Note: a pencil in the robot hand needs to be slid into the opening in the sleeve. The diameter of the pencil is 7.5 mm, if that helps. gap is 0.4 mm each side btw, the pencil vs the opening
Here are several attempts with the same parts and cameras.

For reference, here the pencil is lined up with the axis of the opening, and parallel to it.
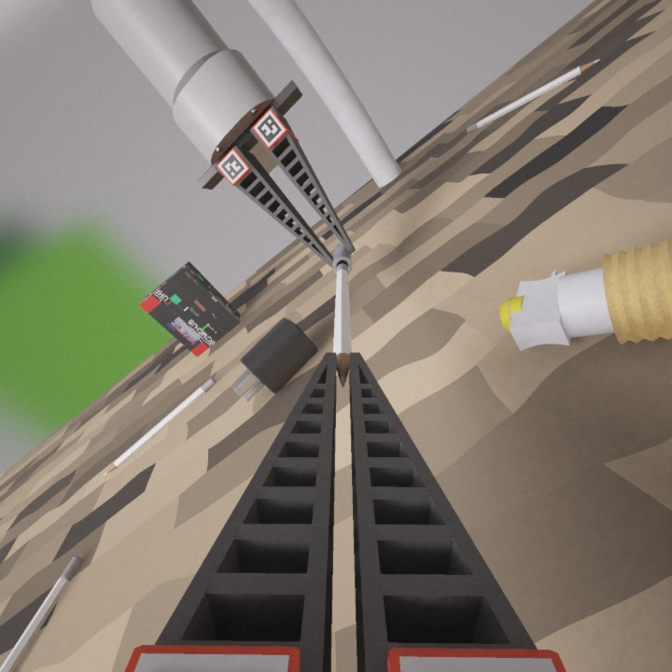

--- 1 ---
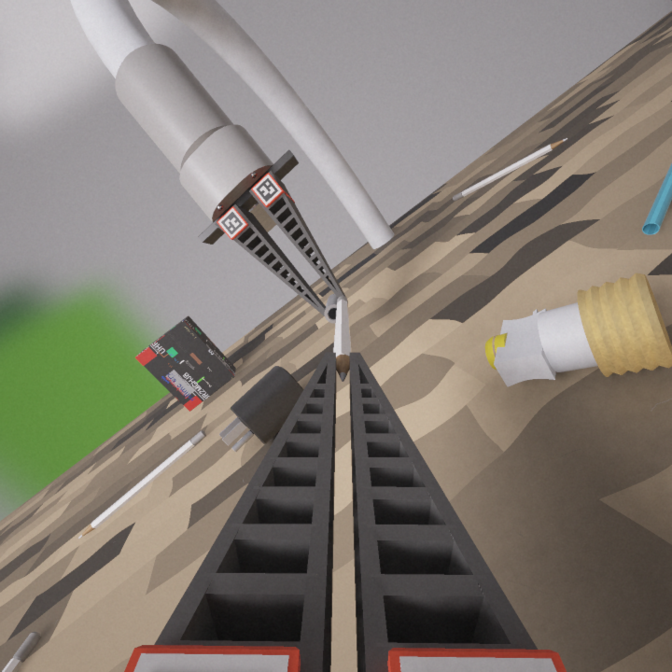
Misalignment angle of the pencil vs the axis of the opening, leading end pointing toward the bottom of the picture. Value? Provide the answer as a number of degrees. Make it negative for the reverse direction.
0

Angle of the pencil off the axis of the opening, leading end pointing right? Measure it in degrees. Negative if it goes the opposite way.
0

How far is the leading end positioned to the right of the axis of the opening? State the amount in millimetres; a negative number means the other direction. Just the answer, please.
+6.0
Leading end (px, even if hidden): x=342, y=301
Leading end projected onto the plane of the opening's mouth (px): x=342, y=300
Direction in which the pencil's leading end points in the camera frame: [0.02, -0.27, 0.96]

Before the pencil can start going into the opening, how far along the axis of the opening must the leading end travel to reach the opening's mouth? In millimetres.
Hard to tell when looking along the axis: about 0 to 16 mm. A side view would help.

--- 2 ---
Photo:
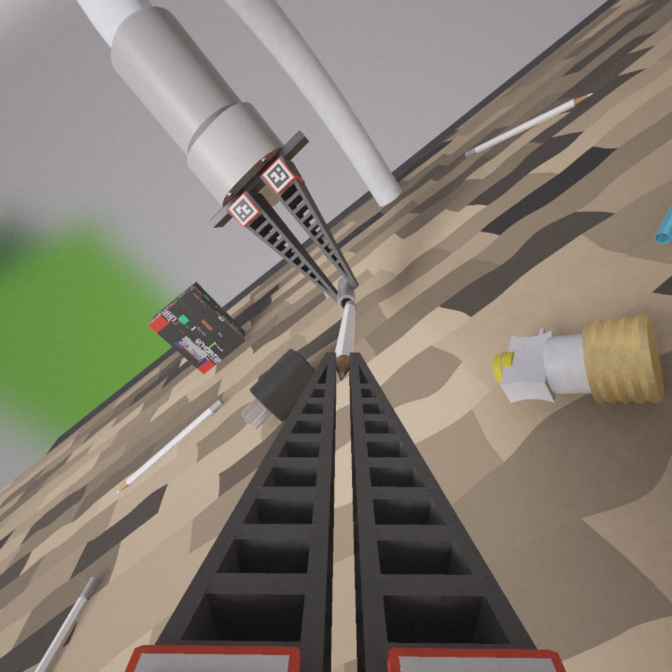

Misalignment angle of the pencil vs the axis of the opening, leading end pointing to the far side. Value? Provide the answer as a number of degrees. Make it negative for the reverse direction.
+11

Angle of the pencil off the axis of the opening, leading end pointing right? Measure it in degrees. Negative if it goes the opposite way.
+2

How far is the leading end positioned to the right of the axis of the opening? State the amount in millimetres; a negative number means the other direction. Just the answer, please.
+2.8
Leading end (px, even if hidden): x=350, y=305
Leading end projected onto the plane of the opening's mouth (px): x=350, y=299
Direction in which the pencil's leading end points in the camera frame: [0.06, -0.24, 0.97]
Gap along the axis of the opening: 12.2 mm

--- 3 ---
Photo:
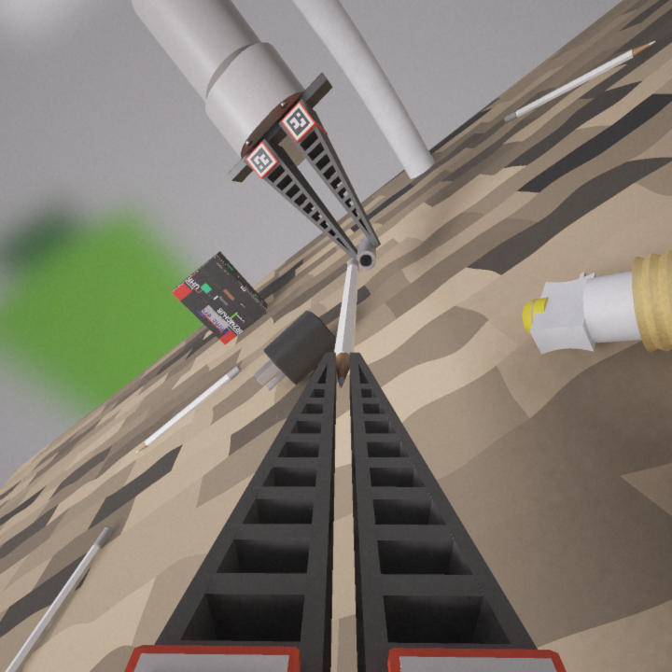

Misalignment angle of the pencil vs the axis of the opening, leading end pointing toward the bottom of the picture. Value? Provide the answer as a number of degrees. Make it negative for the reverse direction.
0

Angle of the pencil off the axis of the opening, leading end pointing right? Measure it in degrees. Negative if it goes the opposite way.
-2

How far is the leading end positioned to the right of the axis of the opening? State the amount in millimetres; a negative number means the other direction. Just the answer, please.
-8.2
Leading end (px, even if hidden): x=353, y=263
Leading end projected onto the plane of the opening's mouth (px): x=354, y=260
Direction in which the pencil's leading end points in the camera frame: [0.07, -0.45, 0.89]

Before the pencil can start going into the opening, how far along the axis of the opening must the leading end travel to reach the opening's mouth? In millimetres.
Hard to tell when looking along the axis: about 0 to 23 mm. A side view would help.

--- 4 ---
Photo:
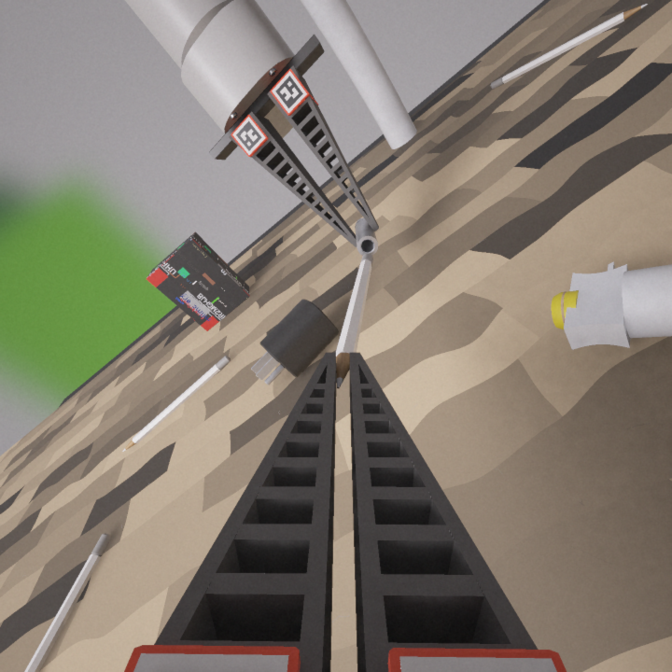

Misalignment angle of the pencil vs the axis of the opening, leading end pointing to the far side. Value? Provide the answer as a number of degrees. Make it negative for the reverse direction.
+4

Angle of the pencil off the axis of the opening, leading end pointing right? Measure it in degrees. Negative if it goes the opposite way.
+7

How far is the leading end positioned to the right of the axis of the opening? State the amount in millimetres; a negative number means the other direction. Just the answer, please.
-1.5
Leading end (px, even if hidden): x=367, y=258
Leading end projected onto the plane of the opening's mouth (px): x=367, y=258
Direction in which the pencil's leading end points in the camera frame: [0.14, -0.47, 0.87]
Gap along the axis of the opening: 0.5 mm

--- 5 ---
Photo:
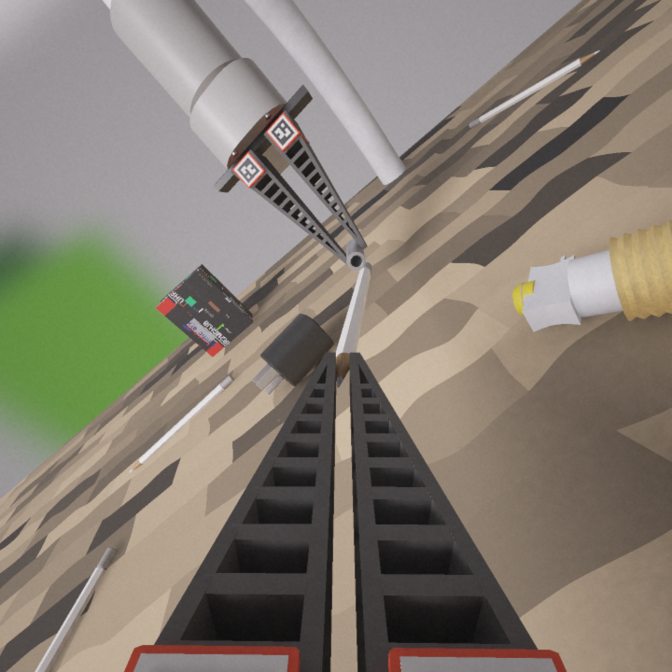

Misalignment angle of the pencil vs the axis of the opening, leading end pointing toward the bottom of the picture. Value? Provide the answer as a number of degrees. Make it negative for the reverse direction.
-1

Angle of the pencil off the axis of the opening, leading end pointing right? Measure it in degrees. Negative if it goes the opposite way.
+7

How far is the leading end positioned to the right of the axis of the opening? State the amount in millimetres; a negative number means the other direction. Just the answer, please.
+6.2
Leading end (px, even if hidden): x=366, y=267
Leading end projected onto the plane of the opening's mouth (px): x=365, y=260
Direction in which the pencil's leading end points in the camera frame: [0.14, -0.43, 0.89]

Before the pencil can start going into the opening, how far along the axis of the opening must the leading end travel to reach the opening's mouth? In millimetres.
Hard to tell when looking along the axis: about 6 to 33 mm. A side view would help.
